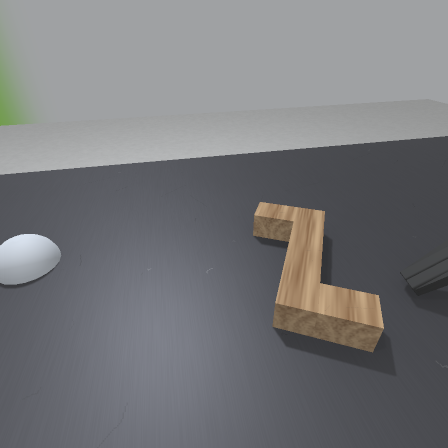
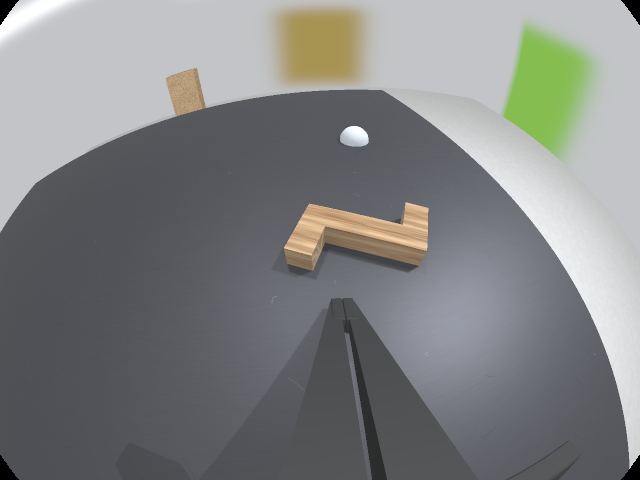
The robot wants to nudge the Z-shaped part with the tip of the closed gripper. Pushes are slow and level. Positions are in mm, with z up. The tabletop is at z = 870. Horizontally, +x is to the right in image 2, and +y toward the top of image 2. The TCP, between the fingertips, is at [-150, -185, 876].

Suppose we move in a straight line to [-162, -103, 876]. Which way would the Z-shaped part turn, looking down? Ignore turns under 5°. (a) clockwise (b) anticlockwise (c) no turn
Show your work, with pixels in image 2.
The push goes from [341, 304] to [322, 212].
In image 2, it goes mostly up.
The center of mass is at [363, 233].
The push's line passes left of the center of mass.
Pushing up, left of the center of mass, turns it clockwise.
Answer: a
